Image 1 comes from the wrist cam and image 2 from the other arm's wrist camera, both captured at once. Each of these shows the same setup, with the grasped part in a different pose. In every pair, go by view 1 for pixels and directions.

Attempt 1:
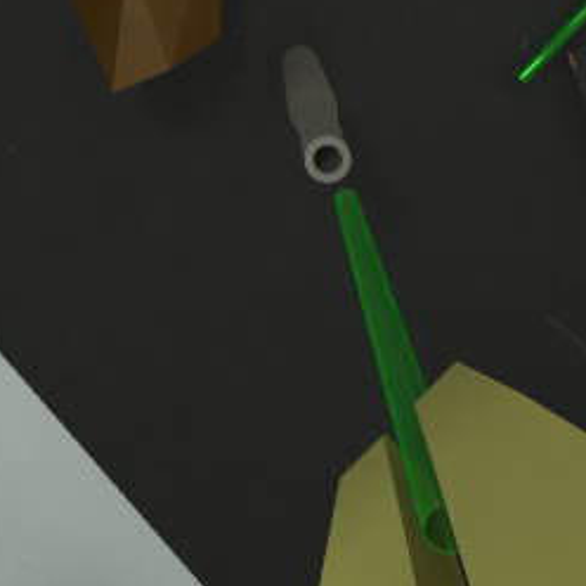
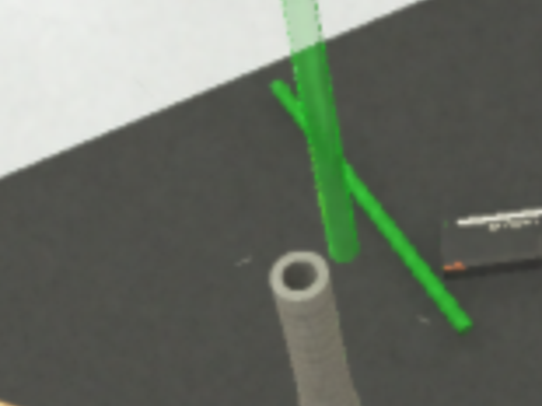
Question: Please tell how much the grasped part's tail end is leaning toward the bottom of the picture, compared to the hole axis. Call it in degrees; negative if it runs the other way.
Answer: 0

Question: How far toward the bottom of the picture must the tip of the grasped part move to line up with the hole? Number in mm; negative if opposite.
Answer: -7

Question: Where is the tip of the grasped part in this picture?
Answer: (346, 200)

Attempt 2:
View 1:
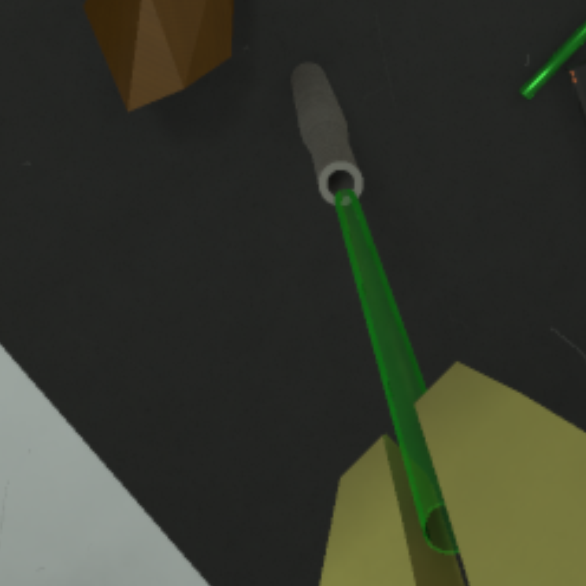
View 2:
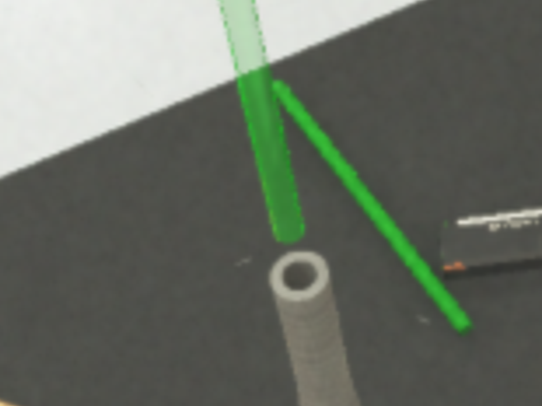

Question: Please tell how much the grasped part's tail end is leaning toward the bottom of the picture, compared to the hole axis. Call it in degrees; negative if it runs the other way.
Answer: 0

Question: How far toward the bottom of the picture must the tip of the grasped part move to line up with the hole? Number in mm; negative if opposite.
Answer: 0

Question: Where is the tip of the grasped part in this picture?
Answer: (346, 200)

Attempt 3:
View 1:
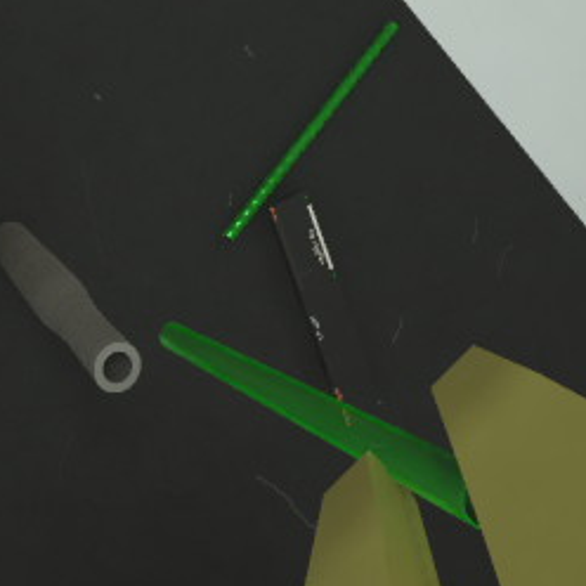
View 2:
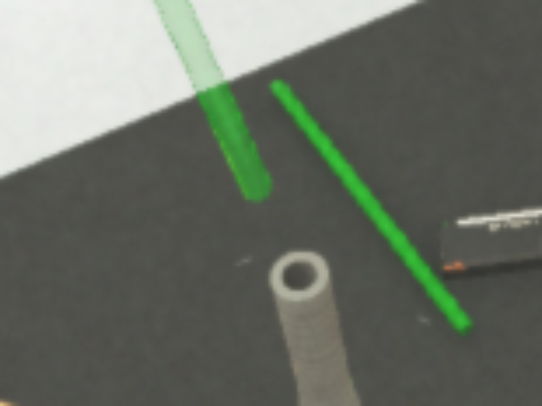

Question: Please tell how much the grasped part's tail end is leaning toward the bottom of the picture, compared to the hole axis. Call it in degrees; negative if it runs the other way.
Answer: -7

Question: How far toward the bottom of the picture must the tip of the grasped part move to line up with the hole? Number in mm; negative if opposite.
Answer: +8

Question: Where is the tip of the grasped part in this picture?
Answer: (171, 335)

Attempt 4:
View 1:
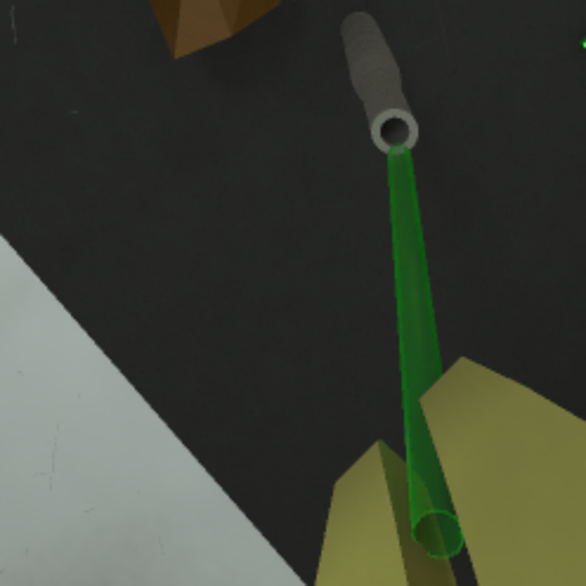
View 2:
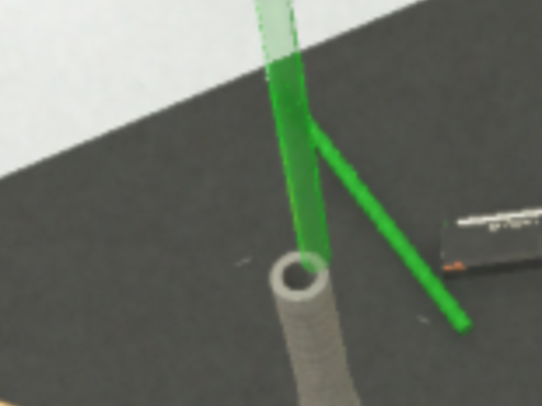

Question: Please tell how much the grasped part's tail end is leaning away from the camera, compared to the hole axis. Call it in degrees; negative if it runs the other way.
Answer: +2

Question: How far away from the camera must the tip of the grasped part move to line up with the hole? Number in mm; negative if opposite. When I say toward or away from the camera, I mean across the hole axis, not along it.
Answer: -3

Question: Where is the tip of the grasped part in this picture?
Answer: (399, 155)

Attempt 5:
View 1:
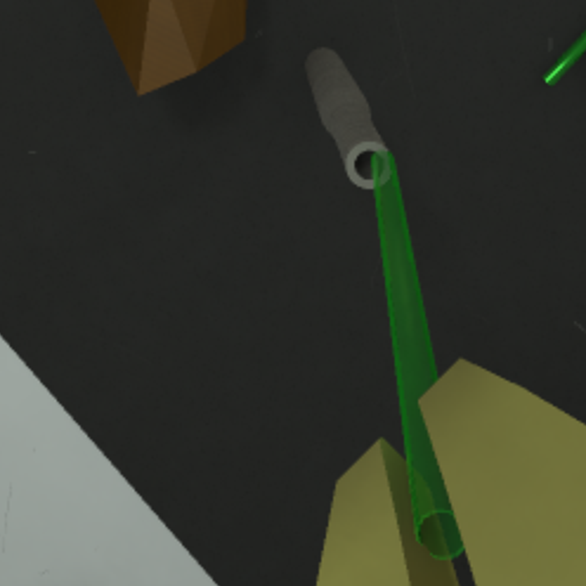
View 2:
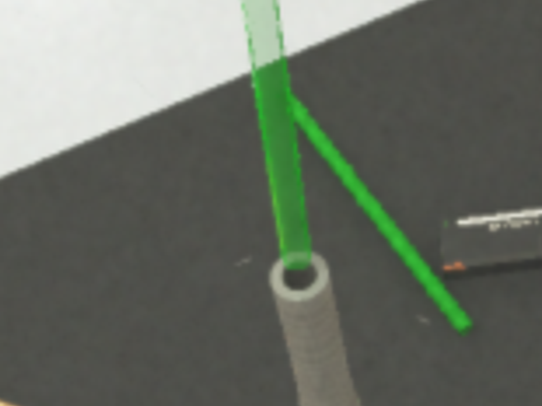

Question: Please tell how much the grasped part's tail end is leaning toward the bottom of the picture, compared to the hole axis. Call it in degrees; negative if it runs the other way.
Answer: +5

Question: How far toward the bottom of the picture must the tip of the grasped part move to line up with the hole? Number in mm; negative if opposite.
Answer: +1

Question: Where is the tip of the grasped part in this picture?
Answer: (382, 161)
